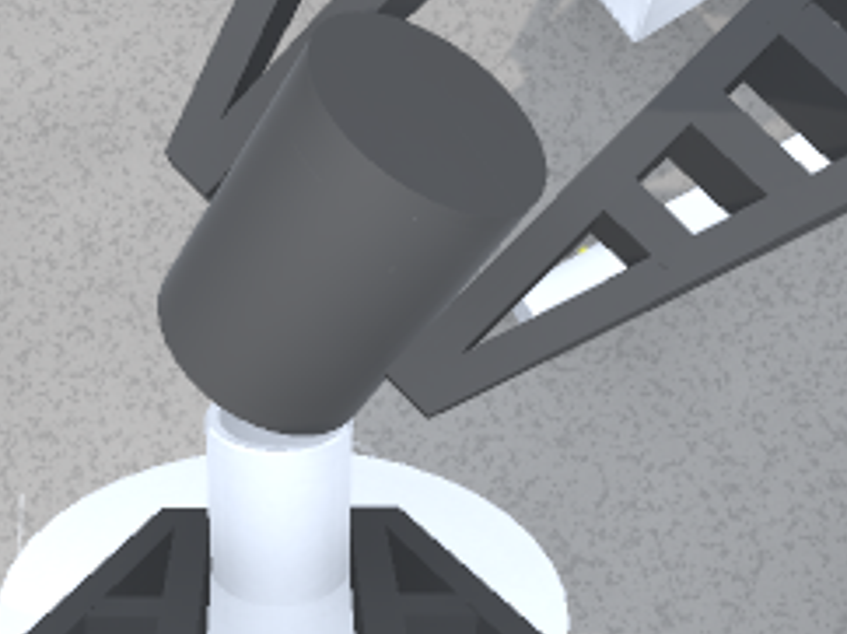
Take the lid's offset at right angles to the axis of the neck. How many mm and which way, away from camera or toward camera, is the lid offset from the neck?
1.2 mm toward the camera.
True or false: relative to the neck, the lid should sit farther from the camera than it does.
True
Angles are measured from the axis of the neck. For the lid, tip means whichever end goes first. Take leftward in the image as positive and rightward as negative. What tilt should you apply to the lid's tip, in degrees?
-27.3°
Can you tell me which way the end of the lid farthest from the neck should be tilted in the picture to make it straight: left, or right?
Left
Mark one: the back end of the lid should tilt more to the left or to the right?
left
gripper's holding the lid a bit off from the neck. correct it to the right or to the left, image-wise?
to the right
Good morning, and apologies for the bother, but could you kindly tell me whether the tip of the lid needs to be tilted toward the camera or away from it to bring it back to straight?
Toward
